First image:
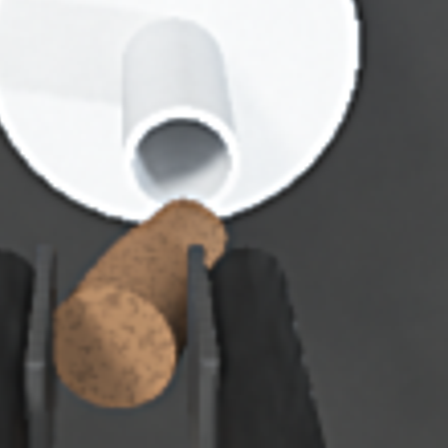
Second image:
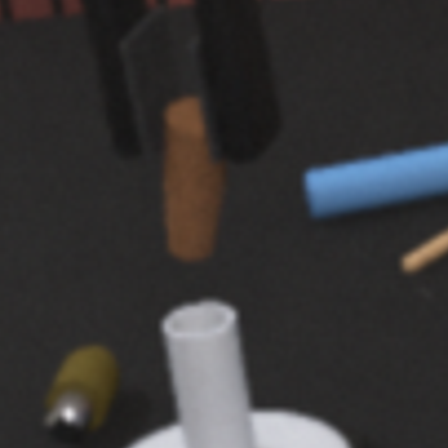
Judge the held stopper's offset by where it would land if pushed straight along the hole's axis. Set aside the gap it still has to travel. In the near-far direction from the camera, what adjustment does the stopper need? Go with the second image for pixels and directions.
Move it nearer the camera.
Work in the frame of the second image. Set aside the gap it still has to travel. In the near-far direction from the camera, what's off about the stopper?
It's too far from the camera.
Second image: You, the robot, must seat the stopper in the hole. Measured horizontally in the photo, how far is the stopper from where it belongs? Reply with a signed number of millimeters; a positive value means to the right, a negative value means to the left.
+1 mm
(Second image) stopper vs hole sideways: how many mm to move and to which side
1 mm, left
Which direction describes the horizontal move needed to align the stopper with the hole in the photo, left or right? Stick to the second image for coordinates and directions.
Left
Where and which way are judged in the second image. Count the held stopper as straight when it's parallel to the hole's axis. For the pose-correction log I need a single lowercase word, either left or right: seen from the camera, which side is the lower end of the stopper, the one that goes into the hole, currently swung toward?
left
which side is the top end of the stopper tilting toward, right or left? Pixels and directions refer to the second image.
right
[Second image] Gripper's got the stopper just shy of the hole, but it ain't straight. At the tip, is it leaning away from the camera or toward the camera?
Away
